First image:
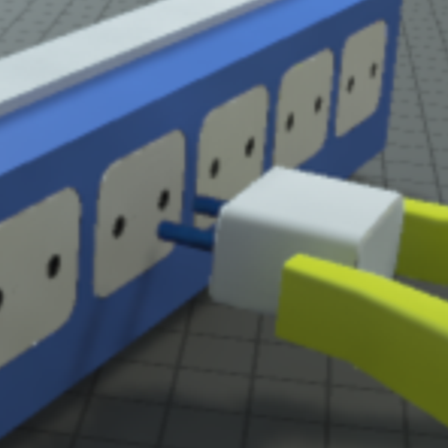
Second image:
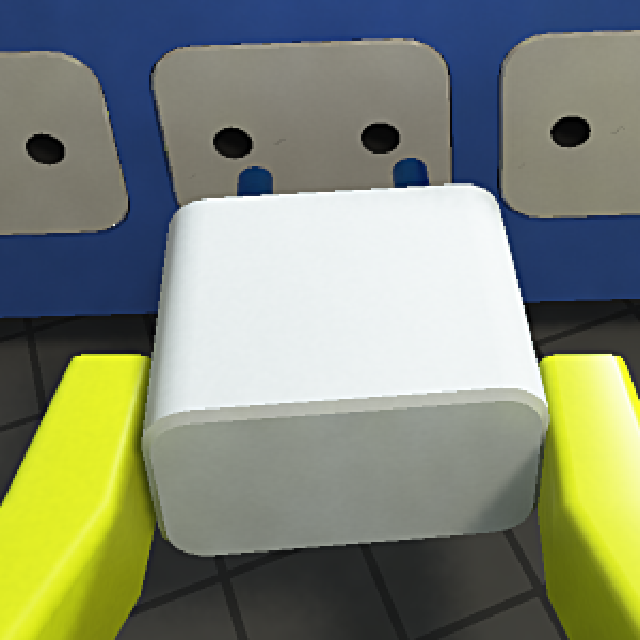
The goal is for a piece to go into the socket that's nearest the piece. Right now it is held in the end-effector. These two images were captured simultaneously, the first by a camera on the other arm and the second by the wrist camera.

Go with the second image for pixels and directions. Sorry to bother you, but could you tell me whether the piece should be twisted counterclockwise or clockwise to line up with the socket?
Counterclockwise

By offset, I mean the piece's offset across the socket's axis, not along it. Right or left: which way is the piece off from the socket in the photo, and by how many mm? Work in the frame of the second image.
Right, 3.7 mm

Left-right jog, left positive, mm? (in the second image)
3.7 mm

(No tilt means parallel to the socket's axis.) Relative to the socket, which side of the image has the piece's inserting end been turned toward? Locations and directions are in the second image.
Left
